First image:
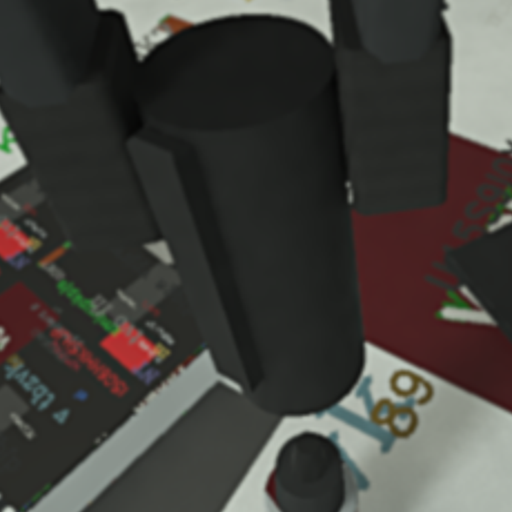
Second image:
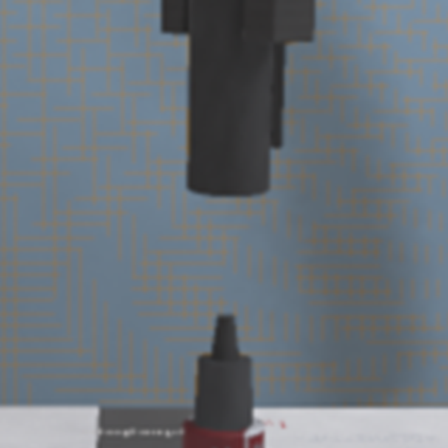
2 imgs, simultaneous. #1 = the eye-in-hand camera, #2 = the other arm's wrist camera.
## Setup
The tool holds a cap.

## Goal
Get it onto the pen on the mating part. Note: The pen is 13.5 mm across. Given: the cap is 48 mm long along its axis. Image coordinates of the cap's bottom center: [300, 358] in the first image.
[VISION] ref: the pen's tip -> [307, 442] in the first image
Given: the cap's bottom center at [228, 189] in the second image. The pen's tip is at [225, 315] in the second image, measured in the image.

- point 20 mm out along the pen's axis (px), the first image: [303, 386]
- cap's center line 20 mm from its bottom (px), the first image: [279, 264]
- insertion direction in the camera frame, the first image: [-0.02, 0.64, 0.76]
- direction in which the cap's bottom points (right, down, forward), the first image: [0.07, 0.69, 0.72]
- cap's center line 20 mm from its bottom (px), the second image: [230, 98]
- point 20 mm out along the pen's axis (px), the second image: [227, 226]
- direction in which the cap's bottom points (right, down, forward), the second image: [-0.01, 0.98, 0.22]
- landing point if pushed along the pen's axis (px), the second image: [225, 315]
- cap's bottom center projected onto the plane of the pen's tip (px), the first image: [306, 441]
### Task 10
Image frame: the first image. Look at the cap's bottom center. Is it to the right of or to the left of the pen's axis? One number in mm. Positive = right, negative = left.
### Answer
0
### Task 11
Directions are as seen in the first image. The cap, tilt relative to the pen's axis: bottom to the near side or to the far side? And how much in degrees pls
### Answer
4° to the near side
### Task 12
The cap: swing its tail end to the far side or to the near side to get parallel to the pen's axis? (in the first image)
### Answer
near side
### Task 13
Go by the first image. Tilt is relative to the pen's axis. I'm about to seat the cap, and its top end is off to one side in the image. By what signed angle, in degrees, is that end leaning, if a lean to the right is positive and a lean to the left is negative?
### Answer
-5°
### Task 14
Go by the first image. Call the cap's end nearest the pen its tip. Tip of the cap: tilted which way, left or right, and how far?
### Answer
5° to the right
